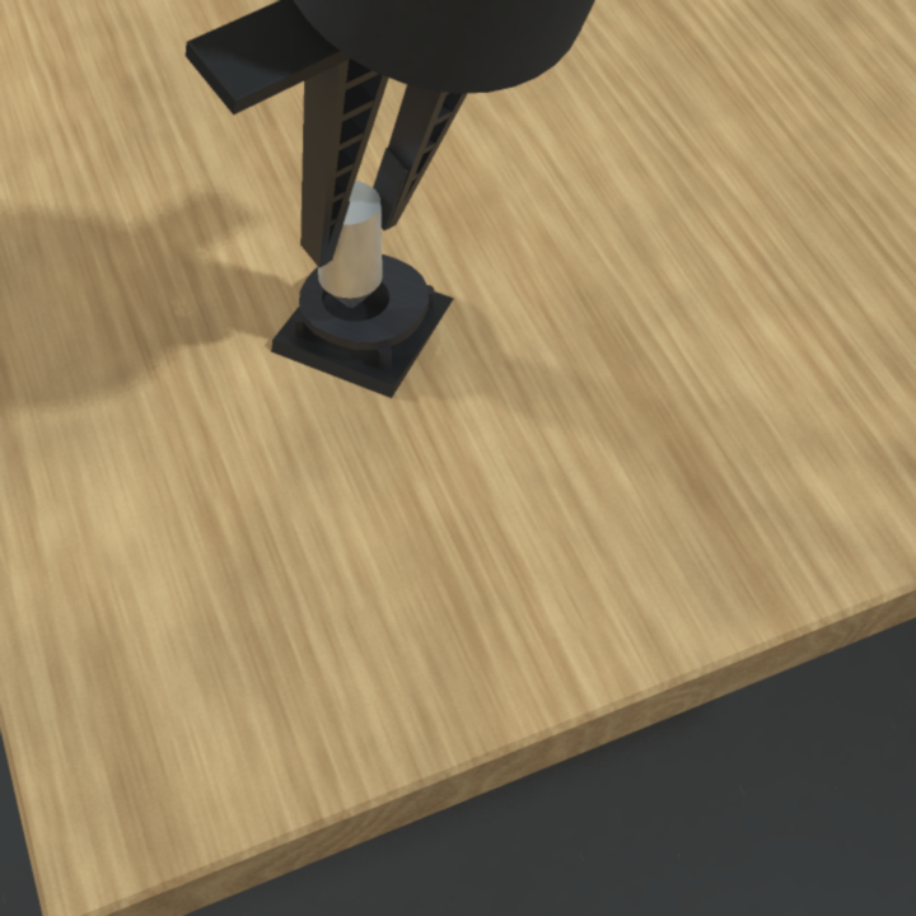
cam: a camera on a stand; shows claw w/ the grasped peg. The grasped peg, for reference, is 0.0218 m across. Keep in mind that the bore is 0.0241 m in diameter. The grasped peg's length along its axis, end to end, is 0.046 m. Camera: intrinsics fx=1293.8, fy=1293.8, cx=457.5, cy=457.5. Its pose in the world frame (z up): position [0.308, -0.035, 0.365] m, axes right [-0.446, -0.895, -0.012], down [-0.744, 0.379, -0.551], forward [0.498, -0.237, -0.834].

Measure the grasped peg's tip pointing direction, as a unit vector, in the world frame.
[-0.06, 0.07, -1.00]

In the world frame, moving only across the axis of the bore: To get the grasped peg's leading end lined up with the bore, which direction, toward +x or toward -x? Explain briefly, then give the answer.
Move to the right ≈ 1.6 mm, along [-0.37, -0.93, -0.05]
Move away from the viewer ≈ 5.0 mm, along [0.93, -0.37, -0.08]
x: 1.6 × -0.37 + 5.0 × 0.93 = 4.1 mm
Answer: +x

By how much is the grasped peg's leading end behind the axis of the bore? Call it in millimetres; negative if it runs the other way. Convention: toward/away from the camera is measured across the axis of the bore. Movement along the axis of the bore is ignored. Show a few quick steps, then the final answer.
Tip at (351, 302), bore at (355, 297)
Gap along the axis ≈ 2.2 mm
Pushed straight in, it lands at (352, 307)
Its miss has a component of 10.1 px toward the viewer
Scale that way ≈ 2.01 px/mm
Offset = 10.1 / 2.01 = 5.0 mm
Answer: -5.0

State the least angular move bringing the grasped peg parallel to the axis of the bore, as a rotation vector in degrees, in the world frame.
[0, 0, 0]

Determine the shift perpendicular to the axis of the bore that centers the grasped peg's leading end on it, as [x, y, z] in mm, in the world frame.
[4.1, -3.3, -0.5]

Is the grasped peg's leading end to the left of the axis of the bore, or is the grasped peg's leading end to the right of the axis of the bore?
left

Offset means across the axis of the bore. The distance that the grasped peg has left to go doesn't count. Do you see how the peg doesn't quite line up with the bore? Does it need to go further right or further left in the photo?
It needs to go further right.
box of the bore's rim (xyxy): [322, 273, 389, 321]
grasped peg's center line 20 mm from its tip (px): (349, 260)
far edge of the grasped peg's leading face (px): (351, 298)
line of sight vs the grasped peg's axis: 45 degrees
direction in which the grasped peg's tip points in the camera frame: [-0.03, 0.62, 0.78]
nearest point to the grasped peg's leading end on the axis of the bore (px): (355, 292)
